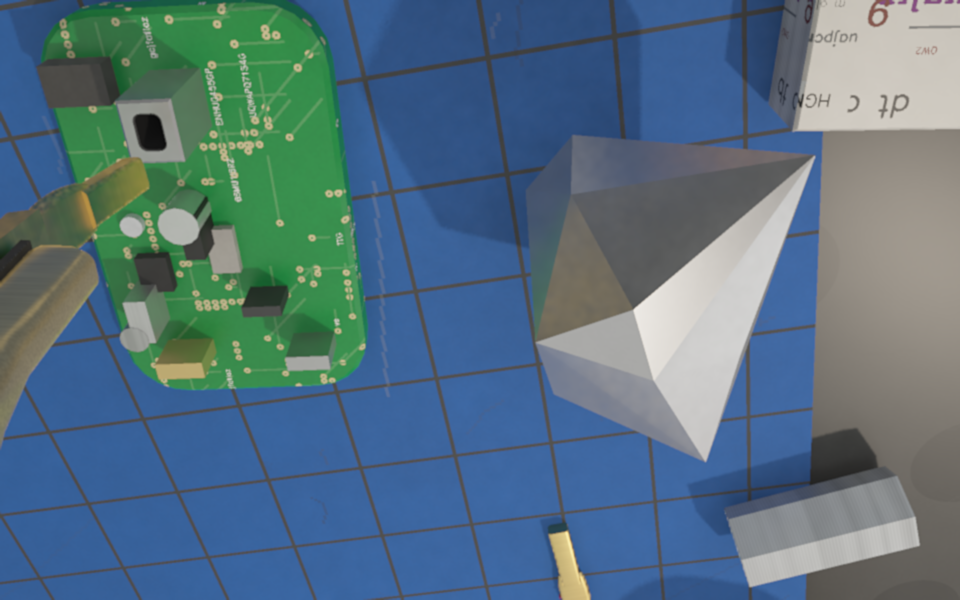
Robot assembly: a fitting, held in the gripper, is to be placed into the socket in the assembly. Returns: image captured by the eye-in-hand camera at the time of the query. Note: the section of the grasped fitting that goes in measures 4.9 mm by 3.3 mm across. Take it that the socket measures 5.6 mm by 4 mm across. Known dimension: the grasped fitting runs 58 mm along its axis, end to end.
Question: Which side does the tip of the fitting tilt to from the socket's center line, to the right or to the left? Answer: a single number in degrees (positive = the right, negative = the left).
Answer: 1
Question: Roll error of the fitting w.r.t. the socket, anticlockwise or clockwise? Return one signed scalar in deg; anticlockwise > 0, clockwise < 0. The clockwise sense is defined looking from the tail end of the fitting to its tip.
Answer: 5
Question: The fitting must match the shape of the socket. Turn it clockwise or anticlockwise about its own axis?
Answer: Clockwise
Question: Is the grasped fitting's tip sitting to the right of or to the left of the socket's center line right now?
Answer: Right
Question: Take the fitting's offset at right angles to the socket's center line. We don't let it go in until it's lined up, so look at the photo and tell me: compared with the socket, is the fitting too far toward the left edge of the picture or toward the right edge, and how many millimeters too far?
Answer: Toward the right edge, 1.2 mm
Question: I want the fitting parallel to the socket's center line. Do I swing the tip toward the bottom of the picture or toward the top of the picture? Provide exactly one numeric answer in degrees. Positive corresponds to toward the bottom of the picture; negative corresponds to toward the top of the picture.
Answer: -8
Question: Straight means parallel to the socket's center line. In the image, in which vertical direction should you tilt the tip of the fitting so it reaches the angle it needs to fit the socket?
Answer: Up
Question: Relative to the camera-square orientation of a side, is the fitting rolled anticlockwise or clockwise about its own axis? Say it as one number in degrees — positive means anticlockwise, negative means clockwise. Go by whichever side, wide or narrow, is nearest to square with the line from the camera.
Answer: -24
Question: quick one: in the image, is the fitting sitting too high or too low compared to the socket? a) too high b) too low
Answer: b
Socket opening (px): [149, 132]
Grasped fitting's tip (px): [135, 173]
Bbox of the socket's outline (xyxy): [132, 114, 166, 150]
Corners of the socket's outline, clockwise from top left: [132, 115], [158, 114], [166, 149], [141, 150]
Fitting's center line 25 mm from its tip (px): [54, 227]
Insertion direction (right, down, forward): [0.00, -0.52, 0.86]
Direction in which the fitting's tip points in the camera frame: [0.01, -0.39, 0.92]
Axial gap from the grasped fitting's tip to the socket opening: 11.5 mm
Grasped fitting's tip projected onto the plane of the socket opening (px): [160, 145]
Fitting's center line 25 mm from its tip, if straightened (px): [64, 256]
